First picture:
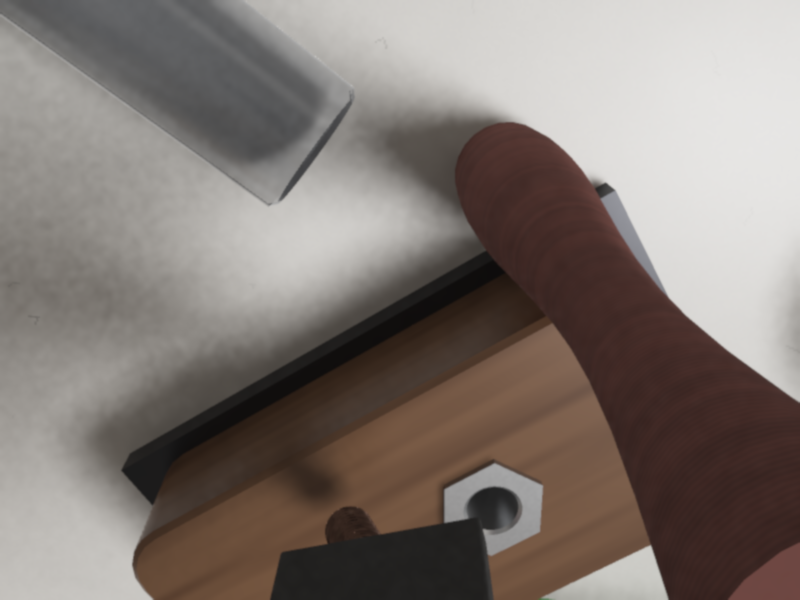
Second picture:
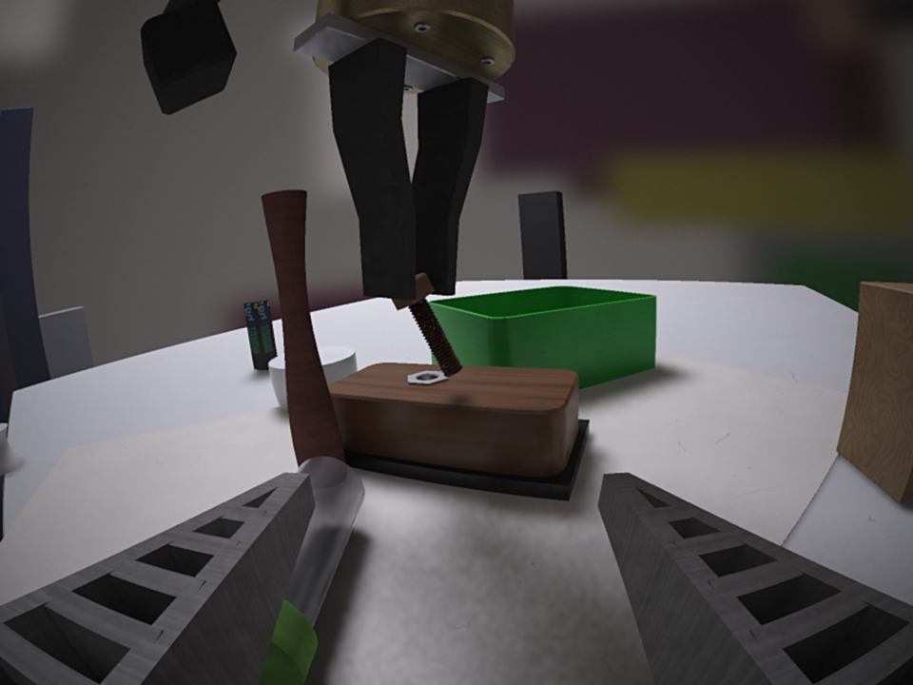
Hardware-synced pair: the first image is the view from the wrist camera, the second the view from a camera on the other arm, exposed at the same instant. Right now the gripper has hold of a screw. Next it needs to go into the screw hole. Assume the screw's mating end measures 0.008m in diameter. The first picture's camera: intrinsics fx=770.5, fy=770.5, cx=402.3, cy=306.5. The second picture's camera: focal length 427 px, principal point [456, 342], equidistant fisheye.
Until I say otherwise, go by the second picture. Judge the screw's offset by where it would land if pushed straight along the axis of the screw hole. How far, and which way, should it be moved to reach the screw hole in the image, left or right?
10.7 mm left
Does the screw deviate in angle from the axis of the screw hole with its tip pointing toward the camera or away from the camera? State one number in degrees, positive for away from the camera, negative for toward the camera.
+1
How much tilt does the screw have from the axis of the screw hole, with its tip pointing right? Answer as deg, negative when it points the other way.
+23
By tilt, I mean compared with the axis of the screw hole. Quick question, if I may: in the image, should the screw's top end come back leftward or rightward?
It should come back 23° rightward.
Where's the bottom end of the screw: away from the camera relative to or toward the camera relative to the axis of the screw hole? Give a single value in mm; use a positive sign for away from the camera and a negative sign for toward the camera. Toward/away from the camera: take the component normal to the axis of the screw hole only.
-22.3
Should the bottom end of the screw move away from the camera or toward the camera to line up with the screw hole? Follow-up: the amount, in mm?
away, 22.3 mm
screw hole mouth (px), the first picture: [493, 510]
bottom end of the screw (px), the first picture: [348, 529]
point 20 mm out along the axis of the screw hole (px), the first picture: [513, 595]
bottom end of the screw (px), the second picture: [453, 371]
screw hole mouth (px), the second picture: [427, 376]
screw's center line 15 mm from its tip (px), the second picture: [435, 336]
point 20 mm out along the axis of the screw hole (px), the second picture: [423, 330]
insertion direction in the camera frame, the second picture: [0.08, 0.97, 0.21]
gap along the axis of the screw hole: 7.6 mm
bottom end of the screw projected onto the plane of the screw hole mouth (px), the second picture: [455, 391]
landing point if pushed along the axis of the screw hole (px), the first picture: [349, 500]
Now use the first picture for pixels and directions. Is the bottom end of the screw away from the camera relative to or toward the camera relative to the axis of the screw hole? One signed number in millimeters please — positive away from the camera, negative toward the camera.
-5.3
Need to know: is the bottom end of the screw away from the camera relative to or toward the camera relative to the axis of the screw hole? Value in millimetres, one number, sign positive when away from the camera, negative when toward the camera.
-5.3
